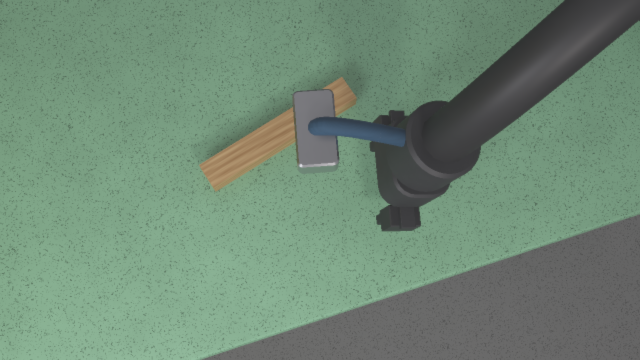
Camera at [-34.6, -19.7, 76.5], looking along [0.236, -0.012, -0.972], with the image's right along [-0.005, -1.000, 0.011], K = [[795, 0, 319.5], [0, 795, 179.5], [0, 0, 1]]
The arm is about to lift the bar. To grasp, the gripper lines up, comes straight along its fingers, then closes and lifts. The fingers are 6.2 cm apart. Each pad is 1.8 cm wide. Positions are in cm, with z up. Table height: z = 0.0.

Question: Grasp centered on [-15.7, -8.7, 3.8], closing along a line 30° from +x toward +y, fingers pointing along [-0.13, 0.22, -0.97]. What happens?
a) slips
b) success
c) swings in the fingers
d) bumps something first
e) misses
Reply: e
